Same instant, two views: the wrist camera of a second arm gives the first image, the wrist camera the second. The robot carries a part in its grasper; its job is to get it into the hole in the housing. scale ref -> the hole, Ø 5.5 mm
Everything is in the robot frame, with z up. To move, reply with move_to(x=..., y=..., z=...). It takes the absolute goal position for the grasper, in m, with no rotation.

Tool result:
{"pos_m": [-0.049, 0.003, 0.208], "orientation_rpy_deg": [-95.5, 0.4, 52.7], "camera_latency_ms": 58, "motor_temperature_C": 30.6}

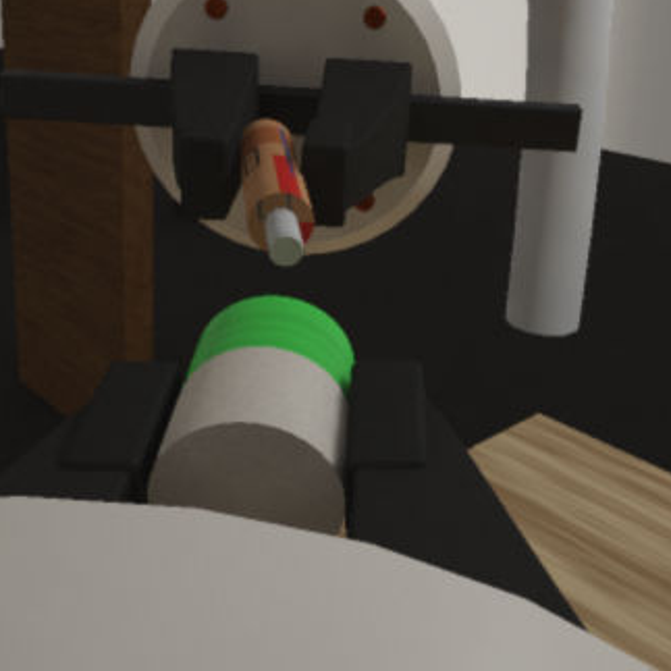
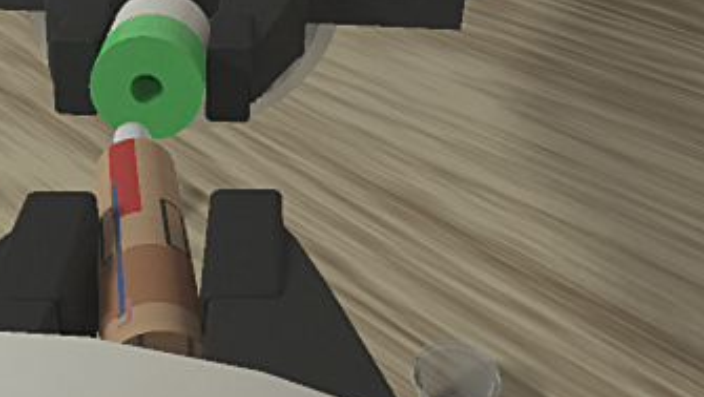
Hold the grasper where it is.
move_to(x=-0.049, y=0.003, z=0.208)
